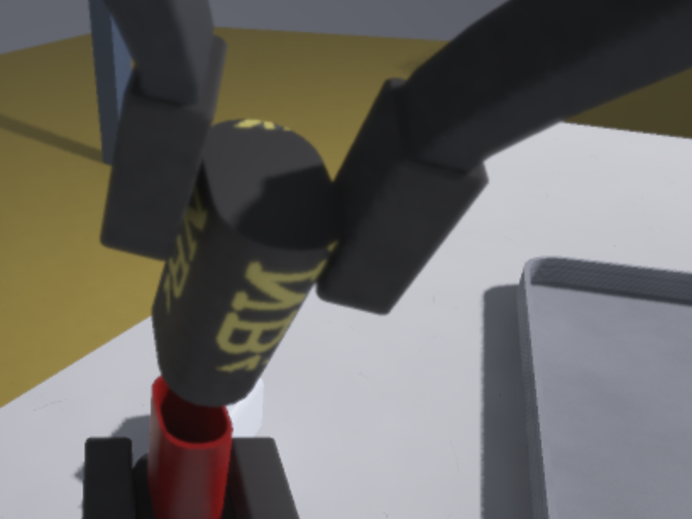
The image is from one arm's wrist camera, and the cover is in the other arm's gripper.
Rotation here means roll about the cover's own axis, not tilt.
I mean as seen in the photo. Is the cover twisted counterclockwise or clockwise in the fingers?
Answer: counterclockwise
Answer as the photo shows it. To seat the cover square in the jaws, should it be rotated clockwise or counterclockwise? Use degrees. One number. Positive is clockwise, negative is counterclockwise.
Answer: 16.2
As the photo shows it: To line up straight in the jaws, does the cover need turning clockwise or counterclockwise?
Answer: clockwise
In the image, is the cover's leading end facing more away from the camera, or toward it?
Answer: away
